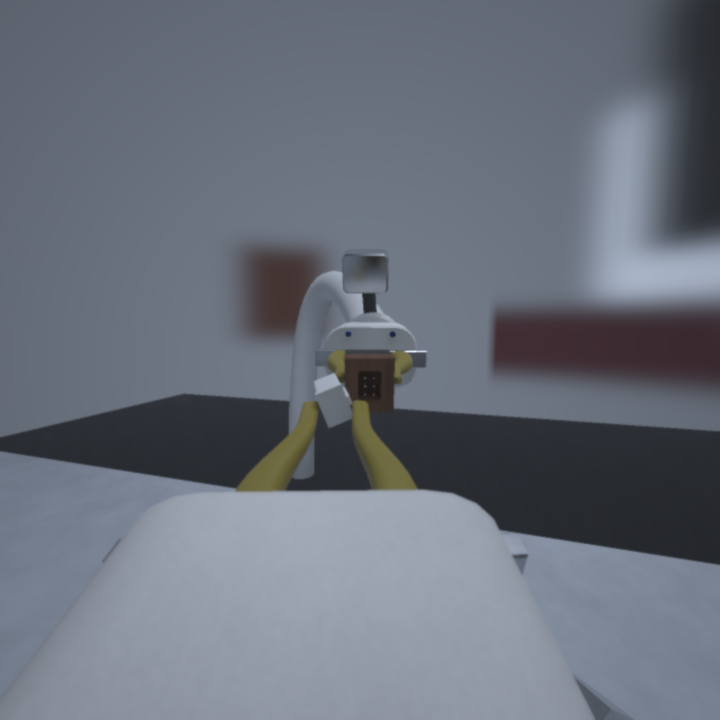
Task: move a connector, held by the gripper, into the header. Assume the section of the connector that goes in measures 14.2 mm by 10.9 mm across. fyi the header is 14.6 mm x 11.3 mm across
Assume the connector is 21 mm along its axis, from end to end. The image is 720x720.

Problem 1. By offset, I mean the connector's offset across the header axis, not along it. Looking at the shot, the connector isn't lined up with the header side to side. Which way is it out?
Left
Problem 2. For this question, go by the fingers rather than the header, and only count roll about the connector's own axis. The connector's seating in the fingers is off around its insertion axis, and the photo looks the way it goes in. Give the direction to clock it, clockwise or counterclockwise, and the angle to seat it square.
clockwise, 20.0°
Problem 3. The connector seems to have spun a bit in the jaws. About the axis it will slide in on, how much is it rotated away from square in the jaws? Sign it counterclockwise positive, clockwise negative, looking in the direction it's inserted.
20.0°
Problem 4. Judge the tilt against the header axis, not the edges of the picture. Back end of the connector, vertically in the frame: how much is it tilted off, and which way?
2.9°, down
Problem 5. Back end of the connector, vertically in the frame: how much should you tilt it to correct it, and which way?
2.9°, up
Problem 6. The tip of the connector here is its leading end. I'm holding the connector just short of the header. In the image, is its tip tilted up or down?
Up
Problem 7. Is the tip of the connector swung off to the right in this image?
No.
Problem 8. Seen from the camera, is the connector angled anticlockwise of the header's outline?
Yes
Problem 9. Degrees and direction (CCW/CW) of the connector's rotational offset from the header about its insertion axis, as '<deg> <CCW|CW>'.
20.3 CCW
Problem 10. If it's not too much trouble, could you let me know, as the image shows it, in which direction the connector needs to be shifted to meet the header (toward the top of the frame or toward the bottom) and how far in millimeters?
Toward the top of the frame, 1.1 mm
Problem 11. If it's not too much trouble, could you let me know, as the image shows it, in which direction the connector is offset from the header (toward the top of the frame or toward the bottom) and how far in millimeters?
Toward the bottom of the frame, 1.1 mm
